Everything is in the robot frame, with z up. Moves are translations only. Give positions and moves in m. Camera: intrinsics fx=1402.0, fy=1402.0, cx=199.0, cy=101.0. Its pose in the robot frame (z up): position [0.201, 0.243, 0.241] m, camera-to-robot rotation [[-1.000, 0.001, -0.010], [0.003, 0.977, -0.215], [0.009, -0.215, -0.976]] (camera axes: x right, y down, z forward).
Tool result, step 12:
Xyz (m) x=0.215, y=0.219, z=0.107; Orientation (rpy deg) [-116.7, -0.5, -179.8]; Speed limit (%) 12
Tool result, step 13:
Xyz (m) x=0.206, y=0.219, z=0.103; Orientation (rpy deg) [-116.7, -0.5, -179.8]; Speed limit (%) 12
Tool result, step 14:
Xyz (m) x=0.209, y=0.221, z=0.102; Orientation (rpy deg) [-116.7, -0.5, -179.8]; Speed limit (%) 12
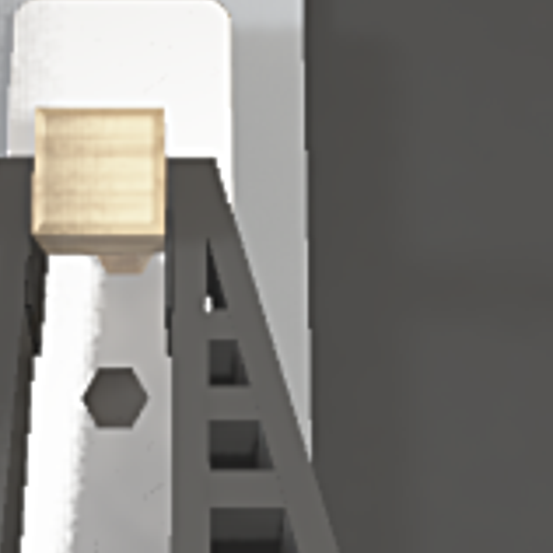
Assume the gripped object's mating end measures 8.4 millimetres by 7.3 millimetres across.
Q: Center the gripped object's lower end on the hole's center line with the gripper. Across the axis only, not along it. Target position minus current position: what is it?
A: x=0.001, y=0.018, z=0.000
